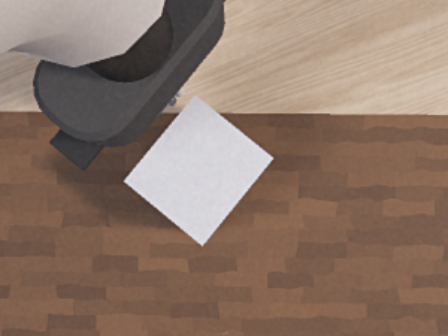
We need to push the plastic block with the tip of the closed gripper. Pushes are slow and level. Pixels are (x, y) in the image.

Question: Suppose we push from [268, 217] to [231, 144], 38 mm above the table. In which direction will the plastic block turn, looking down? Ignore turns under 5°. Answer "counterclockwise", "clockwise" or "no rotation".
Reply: counterclockwise
